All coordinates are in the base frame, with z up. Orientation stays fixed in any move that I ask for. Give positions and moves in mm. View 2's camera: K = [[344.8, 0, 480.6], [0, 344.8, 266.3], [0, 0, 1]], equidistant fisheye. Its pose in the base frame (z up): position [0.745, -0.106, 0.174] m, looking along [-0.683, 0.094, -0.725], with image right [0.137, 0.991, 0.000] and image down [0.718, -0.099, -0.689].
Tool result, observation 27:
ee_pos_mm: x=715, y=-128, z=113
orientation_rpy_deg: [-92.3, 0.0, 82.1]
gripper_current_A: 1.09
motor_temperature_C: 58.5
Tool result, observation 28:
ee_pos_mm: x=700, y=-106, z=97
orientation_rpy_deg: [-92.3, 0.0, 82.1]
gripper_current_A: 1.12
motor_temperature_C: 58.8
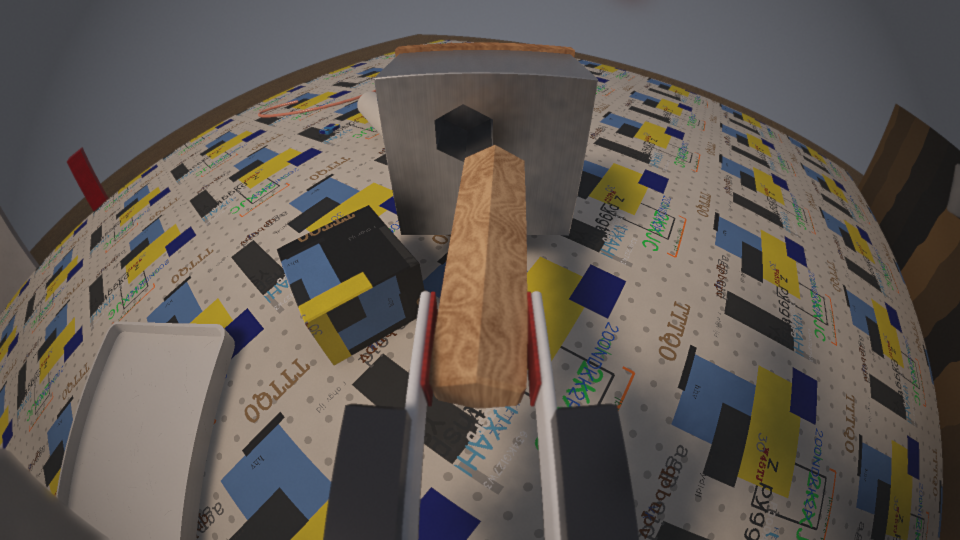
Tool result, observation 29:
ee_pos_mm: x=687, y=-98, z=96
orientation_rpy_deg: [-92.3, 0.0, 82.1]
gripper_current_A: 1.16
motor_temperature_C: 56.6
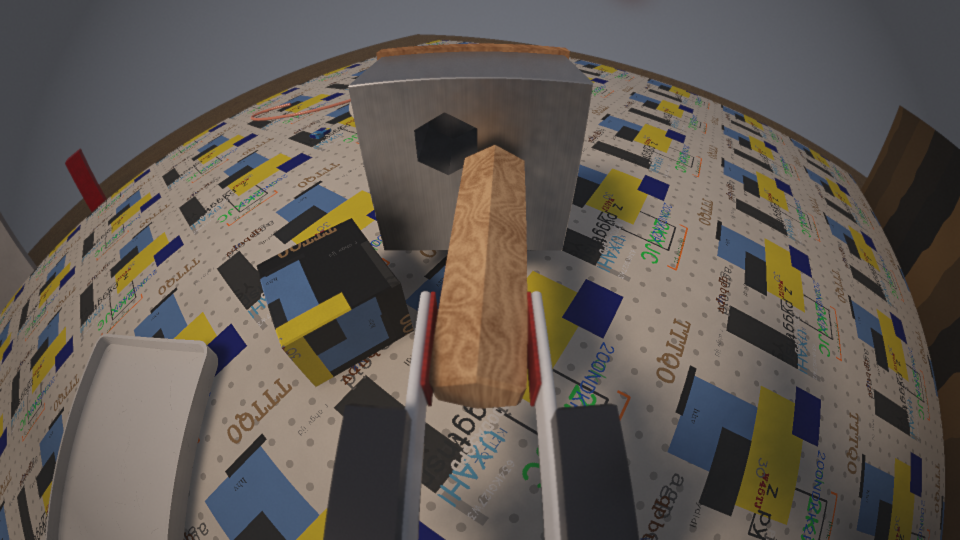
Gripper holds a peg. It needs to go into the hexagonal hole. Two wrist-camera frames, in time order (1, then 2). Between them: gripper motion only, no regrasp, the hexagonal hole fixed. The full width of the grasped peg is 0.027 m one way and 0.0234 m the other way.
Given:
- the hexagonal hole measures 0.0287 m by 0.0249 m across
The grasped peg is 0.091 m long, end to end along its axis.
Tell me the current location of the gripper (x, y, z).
x=687, y=-98, z=96
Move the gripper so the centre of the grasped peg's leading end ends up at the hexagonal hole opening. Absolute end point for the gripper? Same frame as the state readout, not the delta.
x=681, y=-117, z=107
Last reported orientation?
[-92.3, 0.0, 82.1]
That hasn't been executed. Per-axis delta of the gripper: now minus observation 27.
x=-28, y=30, z=-17
